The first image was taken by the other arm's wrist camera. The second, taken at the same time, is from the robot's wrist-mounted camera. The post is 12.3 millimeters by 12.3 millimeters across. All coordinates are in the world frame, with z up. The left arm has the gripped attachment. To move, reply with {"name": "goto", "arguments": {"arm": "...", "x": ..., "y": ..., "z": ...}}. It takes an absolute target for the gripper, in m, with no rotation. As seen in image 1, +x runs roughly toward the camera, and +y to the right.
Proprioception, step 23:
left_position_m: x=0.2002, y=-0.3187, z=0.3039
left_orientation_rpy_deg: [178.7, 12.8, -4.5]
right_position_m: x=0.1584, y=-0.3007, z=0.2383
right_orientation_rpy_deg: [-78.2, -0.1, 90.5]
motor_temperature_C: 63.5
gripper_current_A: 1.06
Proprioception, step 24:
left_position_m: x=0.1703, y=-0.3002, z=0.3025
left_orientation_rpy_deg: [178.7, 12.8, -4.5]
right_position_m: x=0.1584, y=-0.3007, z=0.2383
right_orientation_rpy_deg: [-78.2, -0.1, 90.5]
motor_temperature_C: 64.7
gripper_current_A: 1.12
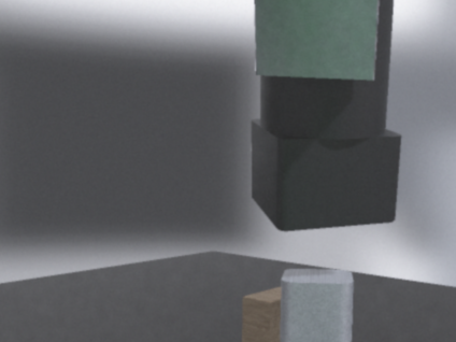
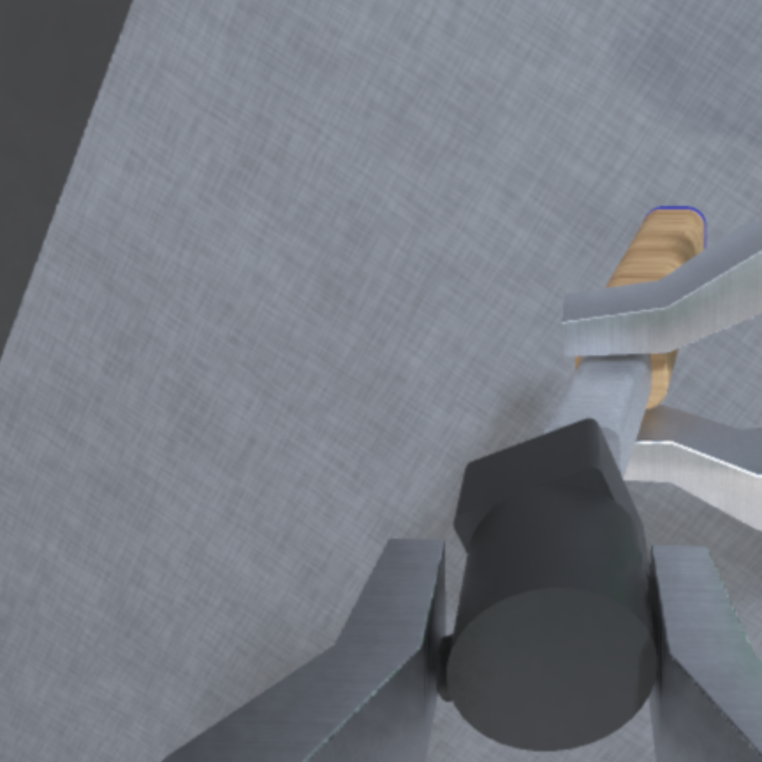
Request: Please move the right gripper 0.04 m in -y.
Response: {"name": "goto", "arguments": {"arm": "right", "x": 0.1584, "y": -0.3407, "z": 0.2383}}
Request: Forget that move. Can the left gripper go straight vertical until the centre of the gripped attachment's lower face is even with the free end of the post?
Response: {"name": "goto", "arguments": {"arm": "left", "x": 0.1703, "y": -0.3002, "z": 0.2908}}
